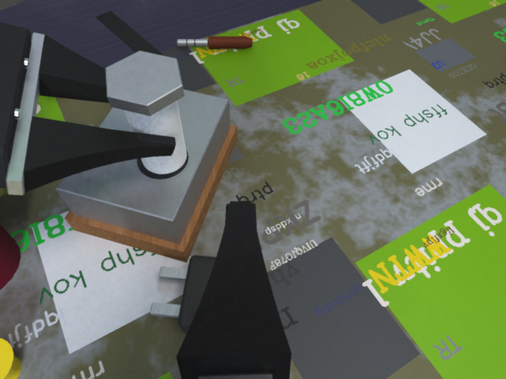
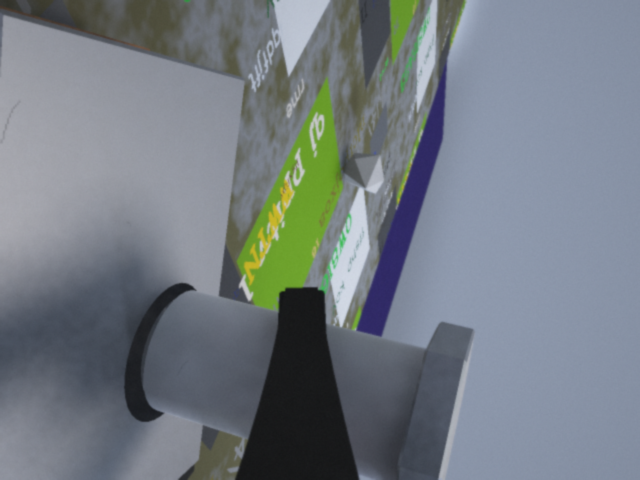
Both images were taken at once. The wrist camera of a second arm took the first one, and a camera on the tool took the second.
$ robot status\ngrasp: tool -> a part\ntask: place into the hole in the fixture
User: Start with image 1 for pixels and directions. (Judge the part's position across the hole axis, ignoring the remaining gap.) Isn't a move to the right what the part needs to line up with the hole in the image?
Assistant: No

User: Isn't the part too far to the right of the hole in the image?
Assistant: Yes

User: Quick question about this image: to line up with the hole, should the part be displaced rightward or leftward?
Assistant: It should be displaced leftward.
